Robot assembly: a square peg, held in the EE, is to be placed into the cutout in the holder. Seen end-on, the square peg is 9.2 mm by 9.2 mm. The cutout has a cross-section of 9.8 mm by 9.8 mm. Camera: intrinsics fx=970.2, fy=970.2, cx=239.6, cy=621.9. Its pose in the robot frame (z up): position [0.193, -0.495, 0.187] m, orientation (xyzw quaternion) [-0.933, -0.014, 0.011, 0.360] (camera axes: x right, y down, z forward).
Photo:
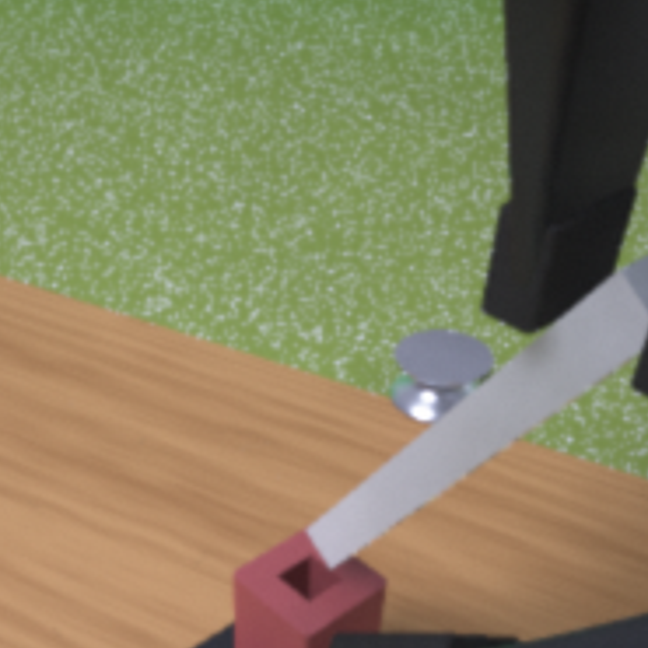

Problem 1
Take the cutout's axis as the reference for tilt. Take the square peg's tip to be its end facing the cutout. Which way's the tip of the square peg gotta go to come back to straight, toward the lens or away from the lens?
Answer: Toward
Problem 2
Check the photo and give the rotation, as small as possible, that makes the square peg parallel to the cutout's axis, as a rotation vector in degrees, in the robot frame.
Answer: [-24, -23, 0]
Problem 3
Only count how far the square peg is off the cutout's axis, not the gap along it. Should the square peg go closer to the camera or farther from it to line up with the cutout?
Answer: Closer
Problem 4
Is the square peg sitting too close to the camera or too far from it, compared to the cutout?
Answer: Too far
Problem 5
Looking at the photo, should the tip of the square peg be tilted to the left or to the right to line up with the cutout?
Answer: To the right.
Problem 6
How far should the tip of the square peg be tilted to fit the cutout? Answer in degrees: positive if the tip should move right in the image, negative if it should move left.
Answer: +24.3°
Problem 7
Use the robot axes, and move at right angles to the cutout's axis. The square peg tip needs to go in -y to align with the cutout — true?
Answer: yes
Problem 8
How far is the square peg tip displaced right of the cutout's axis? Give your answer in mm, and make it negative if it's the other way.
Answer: 4.5
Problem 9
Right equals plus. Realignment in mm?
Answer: -4.5 mm
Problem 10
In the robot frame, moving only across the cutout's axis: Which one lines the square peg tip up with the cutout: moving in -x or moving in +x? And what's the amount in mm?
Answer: -x, 4.7 mm
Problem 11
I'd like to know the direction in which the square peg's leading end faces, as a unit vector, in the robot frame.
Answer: [-0.38, 0.39, -0.84]
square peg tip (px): (334, 539)
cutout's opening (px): (309, 577)
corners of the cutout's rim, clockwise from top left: (276, 575), (311, 554), (343, 579), (308, 601)
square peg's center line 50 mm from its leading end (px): (478, 430)
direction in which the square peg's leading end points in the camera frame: [-0.36, 0.27, 0.89]
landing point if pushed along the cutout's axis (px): (332, 570)
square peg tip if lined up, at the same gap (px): (311, 547)
